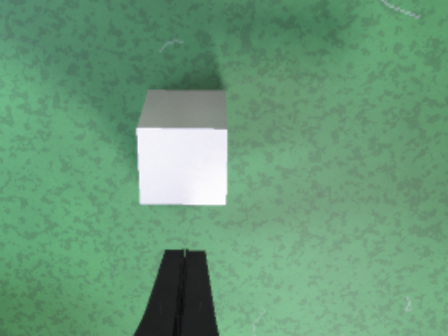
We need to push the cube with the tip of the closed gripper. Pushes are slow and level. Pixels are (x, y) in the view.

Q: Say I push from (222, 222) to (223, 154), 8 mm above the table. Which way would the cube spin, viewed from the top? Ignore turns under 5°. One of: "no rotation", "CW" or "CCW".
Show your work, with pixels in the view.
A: In the view, it goes mostly up.
The center of mass is at (184, 144). Projected to the push's height, it's at (185, 137).
The push's line passes right of the center of mass.
Pushing up, right of the center of mass, turns it counterclockwise.
Answer: CCW
